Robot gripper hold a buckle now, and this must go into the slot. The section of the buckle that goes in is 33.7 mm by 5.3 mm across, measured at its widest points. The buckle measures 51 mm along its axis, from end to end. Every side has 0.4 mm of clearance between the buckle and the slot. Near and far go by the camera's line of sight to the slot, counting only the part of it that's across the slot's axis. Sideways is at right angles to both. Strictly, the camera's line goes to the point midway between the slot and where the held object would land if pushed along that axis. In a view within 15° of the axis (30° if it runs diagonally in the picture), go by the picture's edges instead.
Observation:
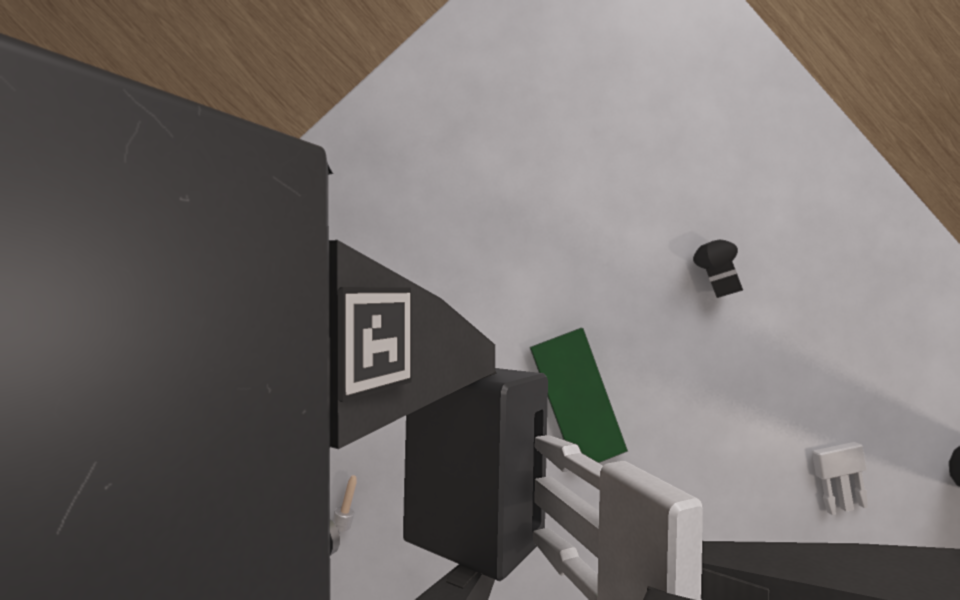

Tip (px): (541,488)
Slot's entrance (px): (537,469)
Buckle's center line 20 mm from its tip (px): (584,522)
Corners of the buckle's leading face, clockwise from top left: (534,437), (550,434), (548,538), (532,542)
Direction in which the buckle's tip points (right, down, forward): [-0.39, -0.02, 0.92]
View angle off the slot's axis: 65.9 degrees
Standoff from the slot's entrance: 2 mm
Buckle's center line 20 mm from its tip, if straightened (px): (611,507)
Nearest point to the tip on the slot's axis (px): (544,471)

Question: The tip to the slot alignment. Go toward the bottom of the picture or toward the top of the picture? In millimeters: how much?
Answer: Up, 5 mm

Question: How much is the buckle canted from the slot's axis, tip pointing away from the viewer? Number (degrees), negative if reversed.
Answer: +30.6

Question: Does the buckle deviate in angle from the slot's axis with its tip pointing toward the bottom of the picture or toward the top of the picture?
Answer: Up
